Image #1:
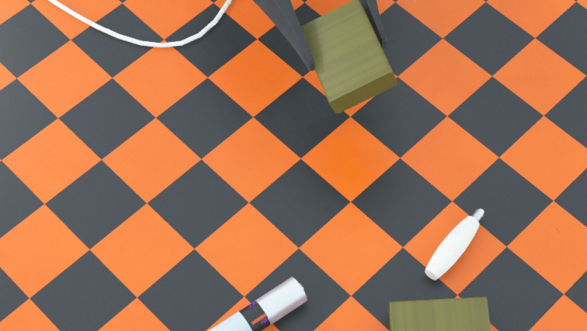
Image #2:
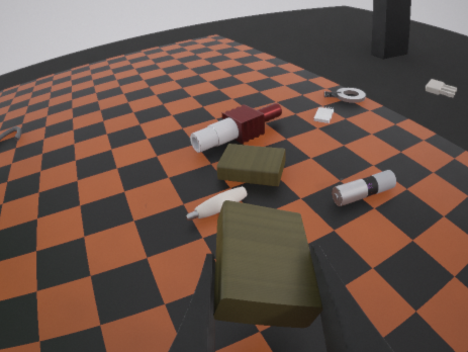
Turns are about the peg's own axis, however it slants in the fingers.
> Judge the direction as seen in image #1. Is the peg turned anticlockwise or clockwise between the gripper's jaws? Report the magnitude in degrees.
Anticlockwise, 18°

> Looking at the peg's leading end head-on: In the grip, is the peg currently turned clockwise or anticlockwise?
Anticlockwise

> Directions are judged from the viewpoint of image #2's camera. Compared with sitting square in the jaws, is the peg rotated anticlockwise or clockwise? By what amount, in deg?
Clockwise, 18°

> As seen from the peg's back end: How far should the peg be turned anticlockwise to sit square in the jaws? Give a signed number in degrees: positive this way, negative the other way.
18
